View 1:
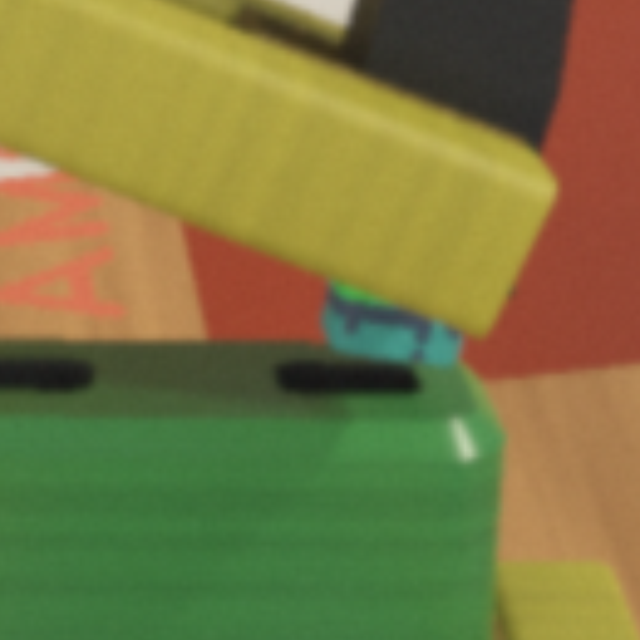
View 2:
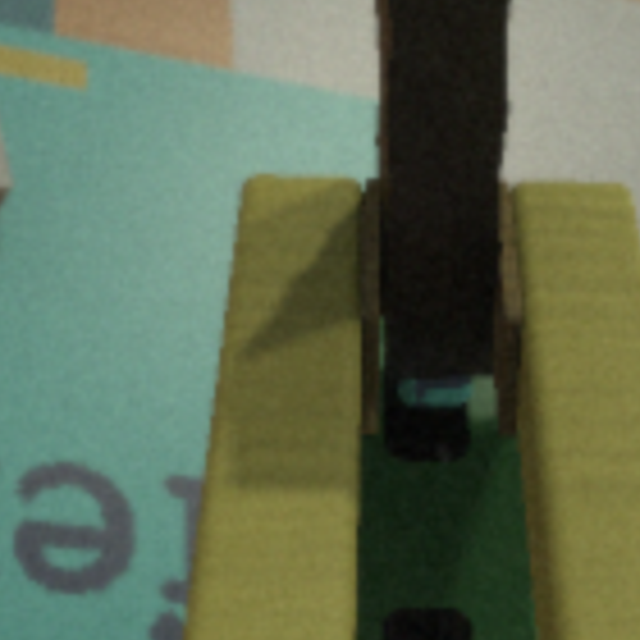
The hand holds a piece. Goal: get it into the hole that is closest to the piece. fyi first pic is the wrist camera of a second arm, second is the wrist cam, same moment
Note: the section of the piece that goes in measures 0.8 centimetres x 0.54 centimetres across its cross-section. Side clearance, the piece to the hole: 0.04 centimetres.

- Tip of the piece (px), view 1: x=386, y=345
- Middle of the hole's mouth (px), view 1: x=346, y=377
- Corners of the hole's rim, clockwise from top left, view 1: x=271, y=360, x=412, y=361, x=426, y=396, x=278, y=395
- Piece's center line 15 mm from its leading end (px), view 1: x=440, y=104
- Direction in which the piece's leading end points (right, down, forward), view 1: [-0.16, 0.94, 0.29]
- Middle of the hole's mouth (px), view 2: x=426, y=408
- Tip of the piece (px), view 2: x=432, y=364
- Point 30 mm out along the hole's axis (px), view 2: x=442, y=154
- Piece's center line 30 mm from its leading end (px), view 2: x=439, y=49
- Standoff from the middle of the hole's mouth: 2 mm
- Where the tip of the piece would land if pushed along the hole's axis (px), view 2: x=431, y=381
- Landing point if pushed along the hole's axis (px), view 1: x=385, y=380
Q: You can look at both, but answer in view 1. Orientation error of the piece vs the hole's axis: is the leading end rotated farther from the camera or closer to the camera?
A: Closer
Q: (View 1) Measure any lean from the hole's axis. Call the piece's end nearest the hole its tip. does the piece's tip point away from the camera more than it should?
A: no
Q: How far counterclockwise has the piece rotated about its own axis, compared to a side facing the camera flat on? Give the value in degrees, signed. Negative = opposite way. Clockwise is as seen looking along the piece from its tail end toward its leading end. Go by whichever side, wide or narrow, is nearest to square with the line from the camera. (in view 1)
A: 15
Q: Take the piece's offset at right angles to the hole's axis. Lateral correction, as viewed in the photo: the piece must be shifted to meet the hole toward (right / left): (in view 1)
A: Left
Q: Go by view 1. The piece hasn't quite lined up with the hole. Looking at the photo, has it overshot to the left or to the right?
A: It has overshot to the right.
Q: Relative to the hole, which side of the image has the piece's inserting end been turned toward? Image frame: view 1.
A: Left
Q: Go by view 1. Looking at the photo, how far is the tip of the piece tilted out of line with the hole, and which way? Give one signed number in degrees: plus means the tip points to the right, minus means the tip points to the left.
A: -9°
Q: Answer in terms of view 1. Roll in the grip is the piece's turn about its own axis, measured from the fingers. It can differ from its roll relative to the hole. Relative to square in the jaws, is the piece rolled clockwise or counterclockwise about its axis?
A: Counterclockwise
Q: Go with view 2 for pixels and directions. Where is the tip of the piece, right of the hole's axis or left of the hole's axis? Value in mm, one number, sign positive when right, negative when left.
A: 0
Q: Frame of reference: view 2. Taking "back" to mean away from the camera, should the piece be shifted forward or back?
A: forward
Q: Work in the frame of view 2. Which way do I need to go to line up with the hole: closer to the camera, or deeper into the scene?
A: Closer to the camera.
